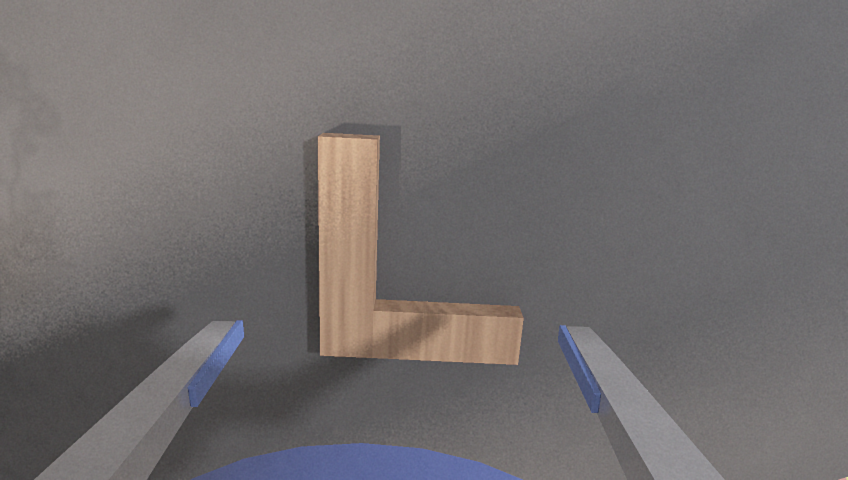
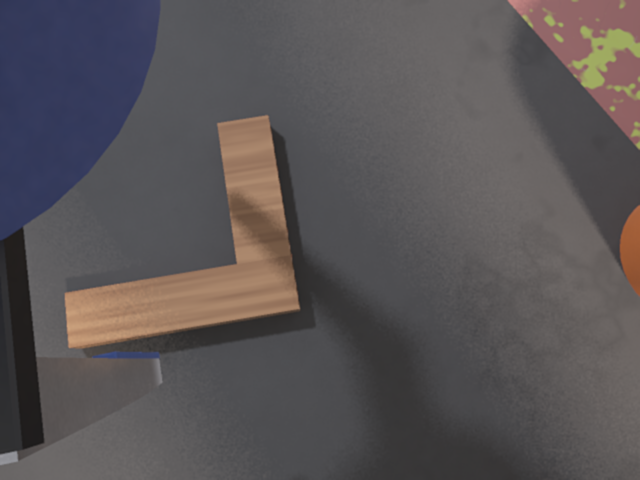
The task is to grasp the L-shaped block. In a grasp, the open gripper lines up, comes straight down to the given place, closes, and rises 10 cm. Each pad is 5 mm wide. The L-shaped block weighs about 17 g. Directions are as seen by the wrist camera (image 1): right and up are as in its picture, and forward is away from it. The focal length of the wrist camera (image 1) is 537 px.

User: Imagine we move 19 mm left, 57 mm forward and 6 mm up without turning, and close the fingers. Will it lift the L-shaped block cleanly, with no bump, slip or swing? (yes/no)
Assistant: yes

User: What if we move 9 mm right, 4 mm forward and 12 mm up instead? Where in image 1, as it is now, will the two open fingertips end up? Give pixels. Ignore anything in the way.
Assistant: (281, 282) and (588, 287)

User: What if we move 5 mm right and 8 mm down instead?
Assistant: (261, 357) and (575, 362)

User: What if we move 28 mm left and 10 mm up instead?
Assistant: (136, 290) and (450, 295)

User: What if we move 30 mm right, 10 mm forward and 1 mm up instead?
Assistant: (362, 320) and (655, 325)
